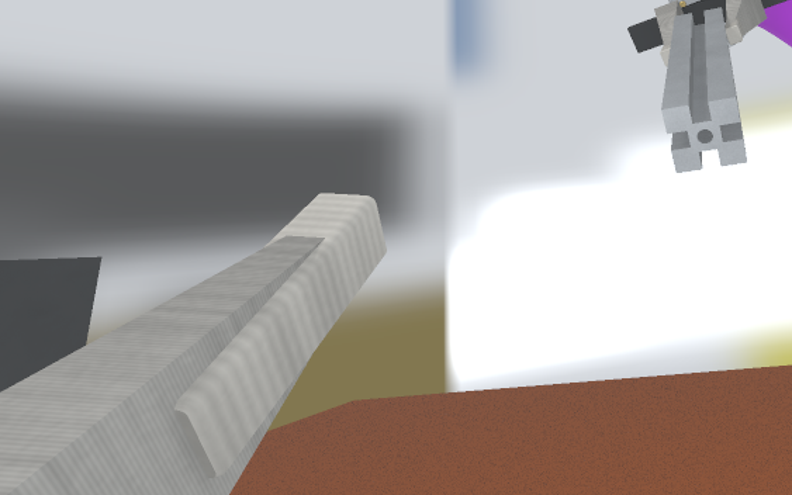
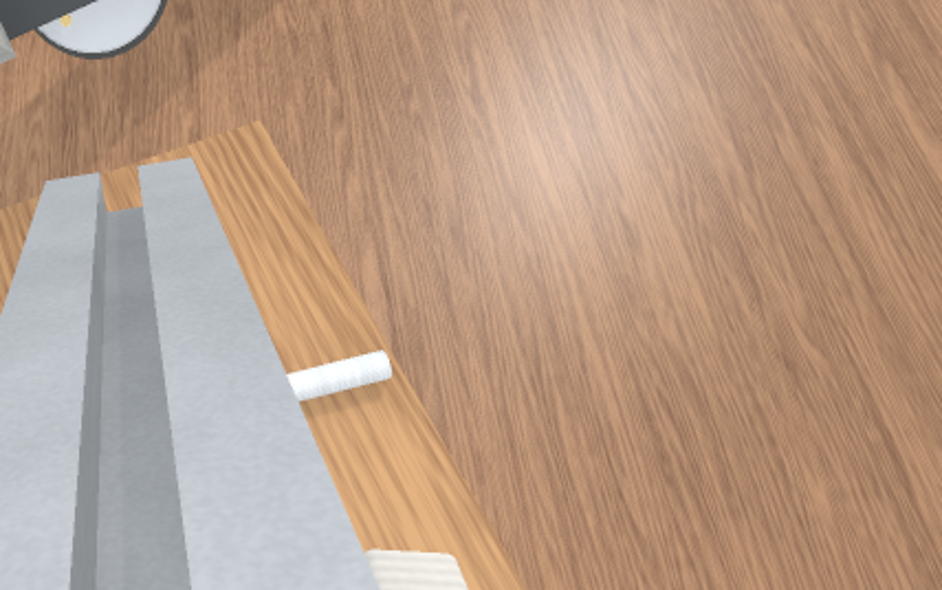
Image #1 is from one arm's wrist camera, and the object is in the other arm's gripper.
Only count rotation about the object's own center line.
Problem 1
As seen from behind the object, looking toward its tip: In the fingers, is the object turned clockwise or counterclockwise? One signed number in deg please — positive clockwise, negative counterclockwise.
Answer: -11

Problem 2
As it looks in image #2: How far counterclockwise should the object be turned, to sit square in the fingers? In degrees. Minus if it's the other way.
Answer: -11
